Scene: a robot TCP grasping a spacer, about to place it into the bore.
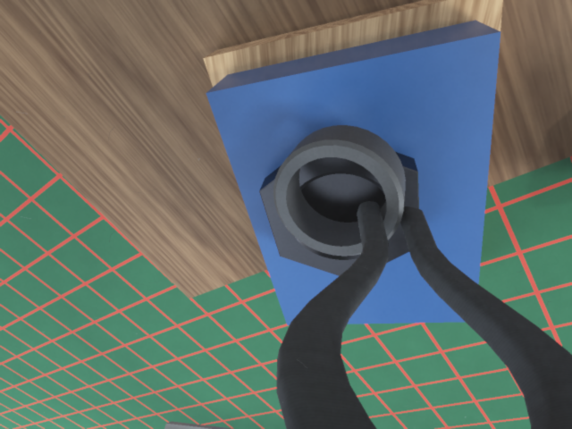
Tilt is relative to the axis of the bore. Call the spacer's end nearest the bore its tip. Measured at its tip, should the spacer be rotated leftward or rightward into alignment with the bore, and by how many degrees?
Leftward, 9°

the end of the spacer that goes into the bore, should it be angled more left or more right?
left

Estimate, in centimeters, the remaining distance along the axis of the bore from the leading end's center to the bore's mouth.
1.56 cm

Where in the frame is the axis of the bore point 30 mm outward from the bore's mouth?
[337, 271]

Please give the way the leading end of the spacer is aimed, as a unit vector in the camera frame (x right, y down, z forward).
[0.31, -0.50, 0.81]

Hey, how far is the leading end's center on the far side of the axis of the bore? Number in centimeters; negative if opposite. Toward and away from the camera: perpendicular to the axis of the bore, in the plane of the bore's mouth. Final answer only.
-2.59

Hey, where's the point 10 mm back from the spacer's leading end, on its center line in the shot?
[337, 197]

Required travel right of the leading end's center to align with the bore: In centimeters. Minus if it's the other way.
0.00

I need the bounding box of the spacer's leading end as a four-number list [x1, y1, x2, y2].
[286, 125, 405, 233]

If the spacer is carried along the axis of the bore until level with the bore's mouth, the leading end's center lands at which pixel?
[344, 162]

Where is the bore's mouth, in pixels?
[340, 219]

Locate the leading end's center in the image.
[342, 183]

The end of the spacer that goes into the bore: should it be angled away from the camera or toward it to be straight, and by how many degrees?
Toward the camera, 4°

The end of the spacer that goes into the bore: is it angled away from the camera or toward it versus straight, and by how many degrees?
Away from the camera, 4°
